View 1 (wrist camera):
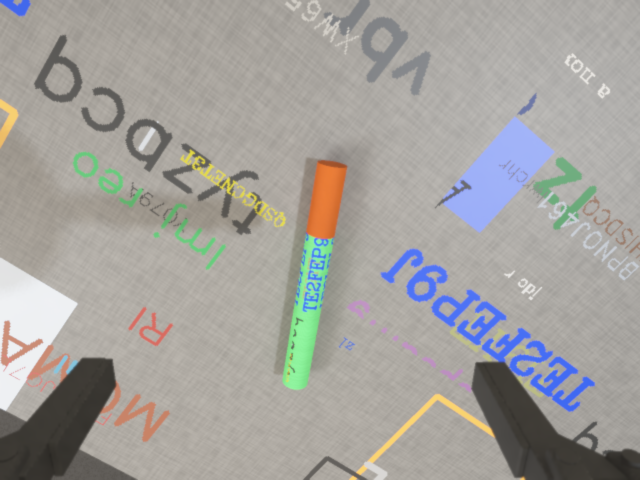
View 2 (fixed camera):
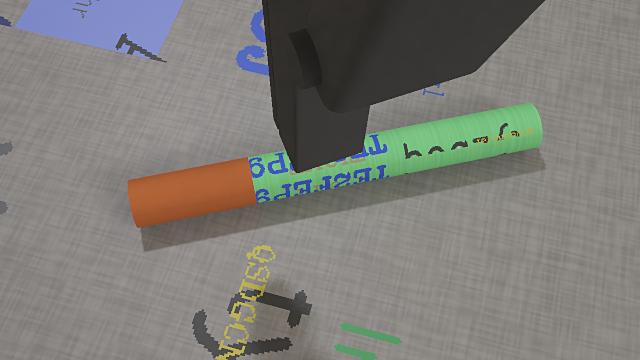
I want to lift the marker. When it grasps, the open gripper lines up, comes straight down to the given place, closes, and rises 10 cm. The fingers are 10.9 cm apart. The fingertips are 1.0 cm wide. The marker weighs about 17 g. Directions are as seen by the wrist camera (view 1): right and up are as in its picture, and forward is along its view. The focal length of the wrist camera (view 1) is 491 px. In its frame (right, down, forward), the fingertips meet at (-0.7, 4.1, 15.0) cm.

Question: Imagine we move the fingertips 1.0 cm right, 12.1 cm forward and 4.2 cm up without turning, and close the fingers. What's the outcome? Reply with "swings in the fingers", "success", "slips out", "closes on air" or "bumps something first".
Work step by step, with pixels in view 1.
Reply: Open fingertips: (225, 235) and (423, 238)
Their height above the table: 1.3 cm
Way in: clear.
The fingers overlap it by 0.3 cm from their tips.
They meet a corner or a slope.
That's too steep for friction to hold.
Answer: slips out
